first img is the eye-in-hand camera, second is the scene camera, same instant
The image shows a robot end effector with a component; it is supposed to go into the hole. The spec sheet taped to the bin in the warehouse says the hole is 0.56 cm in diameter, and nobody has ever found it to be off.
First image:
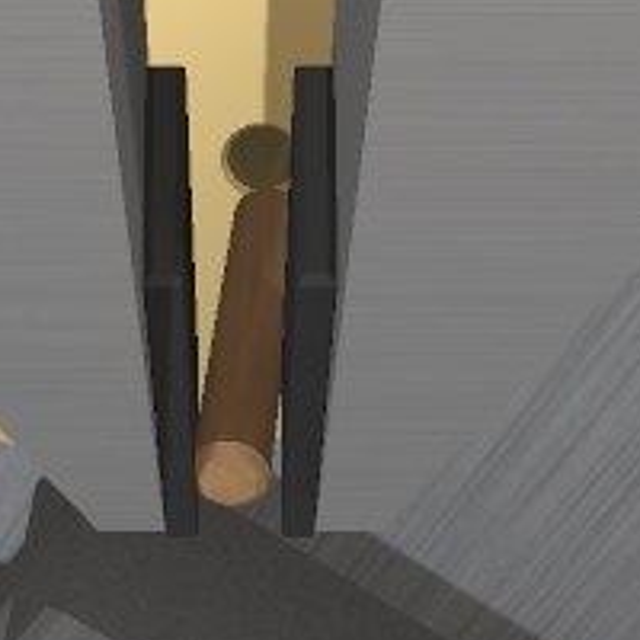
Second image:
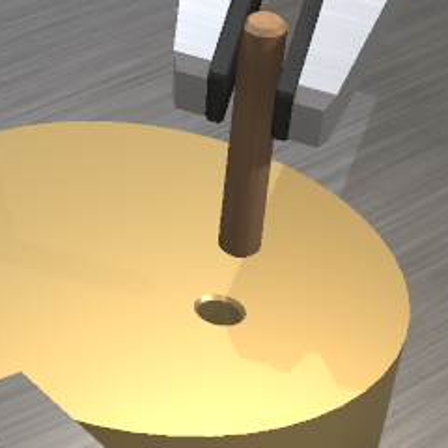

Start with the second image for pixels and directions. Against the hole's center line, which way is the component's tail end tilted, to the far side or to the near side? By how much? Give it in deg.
near side, 3.8 degrees
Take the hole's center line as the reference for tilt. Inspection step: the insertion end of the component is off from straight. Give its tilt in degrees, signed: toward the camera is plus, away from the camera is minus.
-3.8°
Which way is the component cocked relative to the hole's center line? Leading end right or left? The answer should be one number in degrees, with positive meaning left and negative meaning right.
-3.5
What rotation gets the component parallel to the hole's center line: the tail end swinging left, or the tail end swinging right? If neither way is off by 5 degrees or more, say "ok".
ok
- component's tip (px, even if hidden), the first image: (269, 212)
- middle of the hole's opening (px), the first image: (262, 161)
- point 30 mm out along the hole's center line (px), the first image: (249, 355)
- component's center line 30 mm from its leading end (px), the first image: (232, 452)
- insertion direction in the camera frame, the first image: [0.04, -0.57, 0.82]
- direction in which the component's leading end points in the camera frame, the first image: [0.09, -0.63, 0.77]
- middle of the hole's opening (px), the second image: (219, 309)
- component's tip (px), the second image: (238, 248)
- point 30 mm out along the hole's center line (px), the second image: (259, 105)
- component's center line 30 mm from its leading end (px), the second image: (262, 41)
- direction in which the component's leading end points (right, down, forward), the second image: [-0.02, 0.84, 0.54]
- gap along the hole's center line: 9 mm
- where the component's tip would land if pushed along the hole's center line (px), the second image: (226, 310)
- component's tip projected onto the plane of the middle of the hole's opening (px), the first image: (272, 157)
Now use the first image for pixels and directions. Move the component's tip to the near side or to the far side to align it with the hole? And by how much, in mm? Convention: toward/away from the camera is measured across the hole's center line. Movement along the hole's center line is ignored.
0 mm
